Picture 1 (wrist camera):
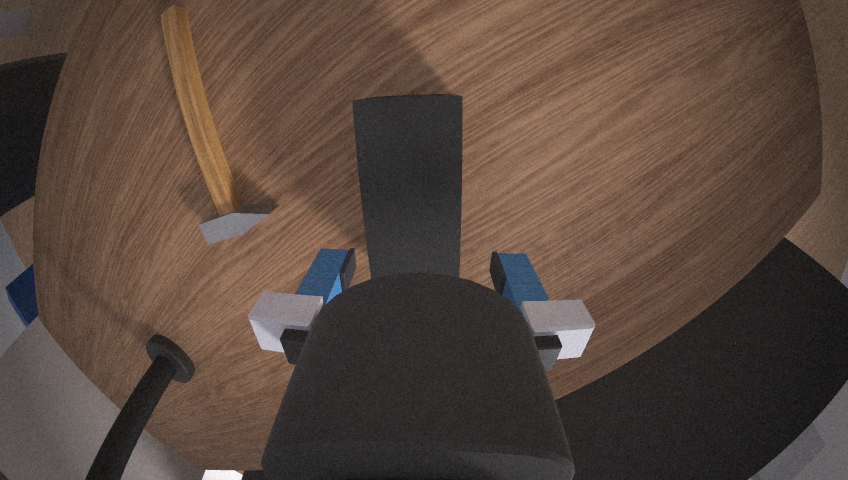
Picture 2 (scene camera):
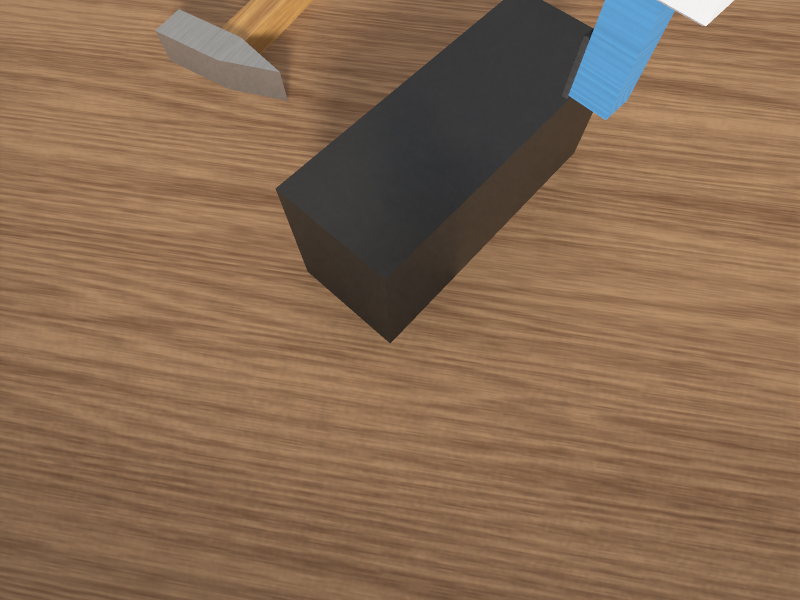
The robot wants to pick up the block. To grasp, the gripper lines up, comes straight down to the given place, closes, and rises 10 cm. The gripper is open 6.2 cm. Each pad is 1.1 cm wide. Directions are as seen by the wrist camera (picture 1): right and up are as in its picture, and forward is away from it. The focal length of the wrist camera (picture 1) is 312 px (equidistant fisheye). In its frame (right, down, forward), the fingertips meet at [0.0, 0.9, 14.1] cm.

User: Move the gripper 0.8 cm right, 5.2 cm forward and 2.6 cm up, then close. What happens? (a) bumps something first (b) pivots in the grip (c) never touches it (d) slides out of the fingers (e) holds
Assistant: a

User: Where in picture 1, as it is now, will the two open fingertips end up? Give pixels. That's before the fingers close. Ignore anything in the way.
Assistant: [386, 211] and [485, 214]
